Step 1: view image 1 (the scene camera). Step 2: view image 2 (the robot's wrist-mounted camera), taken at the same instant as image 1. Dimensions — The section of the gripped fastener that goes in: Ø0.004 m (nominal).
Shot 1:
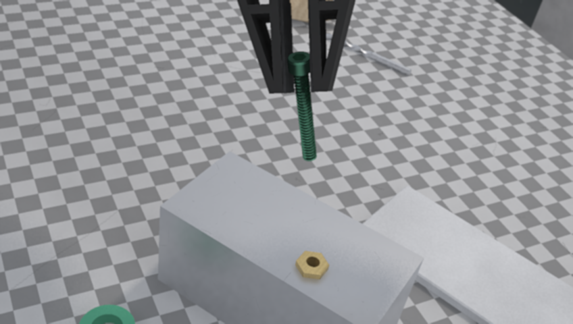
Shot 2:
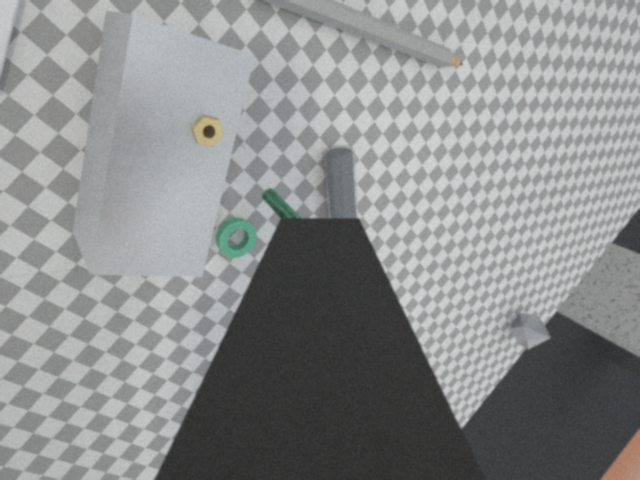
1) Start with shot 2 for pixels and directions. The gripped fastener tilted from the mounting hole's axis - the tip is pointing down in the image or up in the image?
up
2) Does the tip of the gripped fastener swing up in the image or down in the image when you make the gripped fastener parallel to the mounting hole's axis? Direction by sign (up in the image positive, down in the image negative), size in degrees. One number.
-13.7
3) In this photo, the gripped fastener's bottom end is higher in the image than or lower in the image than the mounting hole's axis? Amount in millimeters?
7.8 mm lower
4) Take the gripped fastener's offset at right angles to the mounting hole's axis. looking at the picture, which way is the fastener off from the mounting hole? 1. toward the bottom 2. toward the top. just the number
1
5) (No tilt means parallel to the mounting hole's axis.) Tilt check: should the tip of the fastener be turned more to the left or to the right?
right
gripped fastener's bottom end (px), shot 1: (309, 157)
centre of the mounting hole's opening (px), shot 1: (313, 261)
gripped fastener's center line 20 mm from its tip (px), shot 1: (303, 96)
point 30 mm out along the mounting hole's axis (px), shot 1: (330, 191)
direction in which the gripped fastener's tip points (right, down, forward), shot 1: [0.10, 0.76, 0.64]
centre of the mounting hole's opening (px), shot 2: (209, 131)
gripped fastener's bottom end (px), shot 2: (267, 193)
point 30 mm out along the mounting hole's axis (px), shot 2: (248, 155)
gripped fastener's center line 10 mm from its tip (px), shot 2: (287, 214)
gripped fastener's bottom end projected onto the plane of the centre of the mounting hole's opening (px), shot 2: (212, 155)
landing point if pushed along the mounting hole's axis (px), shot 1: (288, 255)
